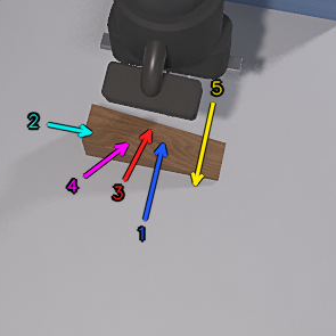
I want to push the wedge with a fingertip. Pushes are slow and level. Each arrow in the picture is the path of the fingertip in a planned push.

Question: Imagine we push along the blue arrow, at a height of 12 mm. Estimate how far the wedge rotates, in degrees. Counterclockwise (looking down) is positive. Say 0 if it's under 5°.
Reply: 28
